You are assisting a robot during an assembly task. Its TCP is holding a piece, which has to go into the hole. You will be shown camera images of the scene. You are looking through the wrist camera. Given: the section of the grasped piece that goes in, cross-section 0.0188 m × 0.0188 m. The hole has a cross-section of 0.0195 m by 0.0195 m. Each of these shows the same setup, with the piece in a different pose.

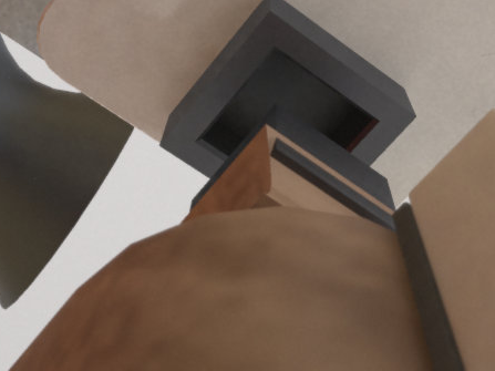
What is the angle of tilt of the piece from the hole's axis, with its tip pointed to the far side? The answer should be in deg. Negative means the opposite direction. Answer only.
0

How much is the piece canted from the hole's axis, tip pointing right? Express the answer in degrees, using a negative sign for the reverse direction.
0

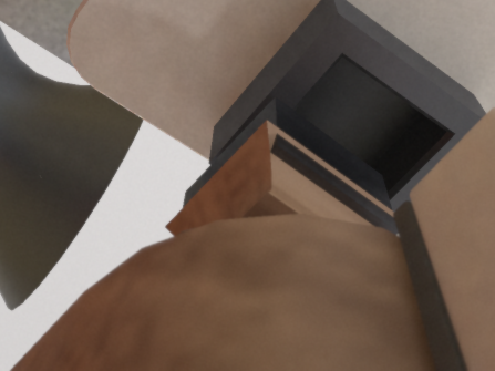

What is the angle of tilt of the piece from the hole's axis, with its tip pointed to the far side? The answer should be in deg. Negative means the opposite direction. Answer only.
0

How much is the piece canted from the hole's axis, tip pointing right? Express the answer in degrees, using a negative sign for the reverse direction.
0

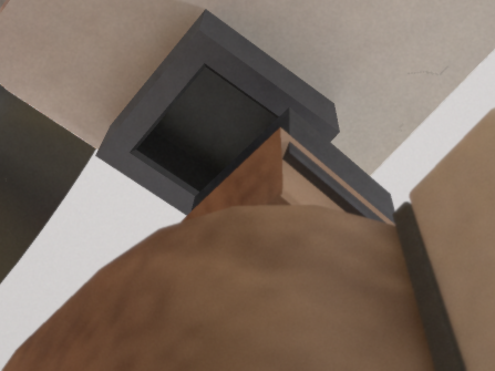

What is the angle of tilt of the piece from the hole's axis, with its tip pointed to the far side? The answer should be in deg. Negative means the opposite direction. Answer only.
1

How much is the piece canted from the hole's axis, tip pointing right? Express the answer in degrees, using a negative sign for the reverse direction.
1

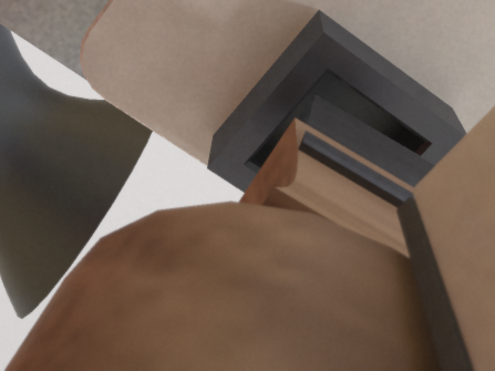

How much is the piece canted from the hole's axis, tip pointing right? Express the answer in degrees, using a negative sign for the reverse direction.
11

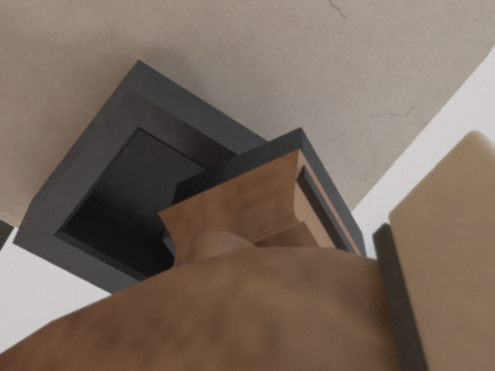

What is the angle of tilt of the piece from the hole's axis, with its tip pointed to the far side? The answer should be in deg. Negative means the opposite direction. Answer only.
-1

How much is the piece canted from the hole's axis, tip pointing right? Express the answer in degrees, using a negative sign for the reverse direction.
6

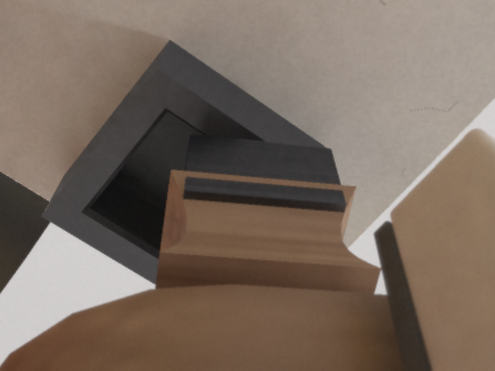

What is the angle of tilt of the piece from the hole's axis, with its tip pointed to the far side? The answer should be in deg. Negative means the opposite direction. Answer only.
-2

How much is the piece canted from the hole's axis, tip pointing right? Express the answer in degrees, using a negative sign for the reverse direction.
-5
